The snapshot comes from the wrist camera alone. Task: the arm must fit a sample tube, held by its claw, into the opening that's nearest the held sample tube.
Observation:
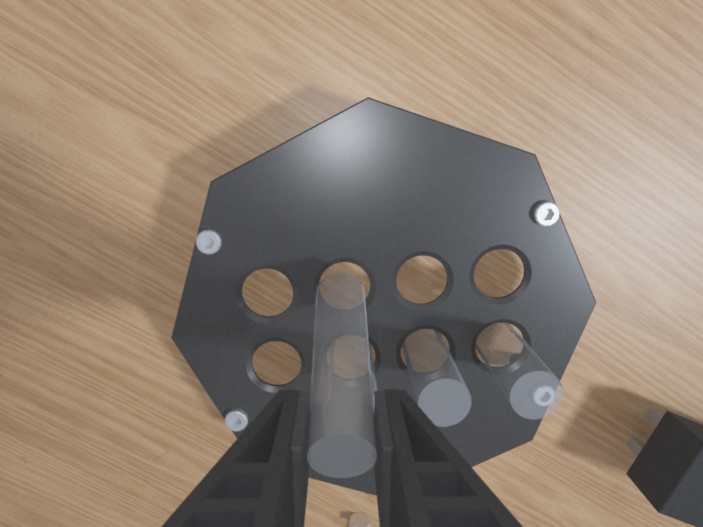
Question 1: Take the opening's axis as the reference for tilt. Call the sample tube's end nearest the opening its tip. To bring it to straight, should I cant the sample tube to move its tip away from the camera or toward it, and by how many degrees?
Tip away from the camera, 19°
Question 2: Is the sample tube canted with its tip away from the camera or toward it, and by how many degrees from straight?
Tip toward the camera, 19°
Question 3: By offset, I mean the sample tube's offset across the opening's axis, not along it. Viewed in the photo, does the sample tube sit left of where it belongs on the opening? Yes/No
Yes
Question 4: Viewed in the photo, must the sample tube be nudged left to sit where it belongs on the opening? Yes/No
No
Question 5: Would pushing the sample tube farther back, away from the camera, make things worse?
No
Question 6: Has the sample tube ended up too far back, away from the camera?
No
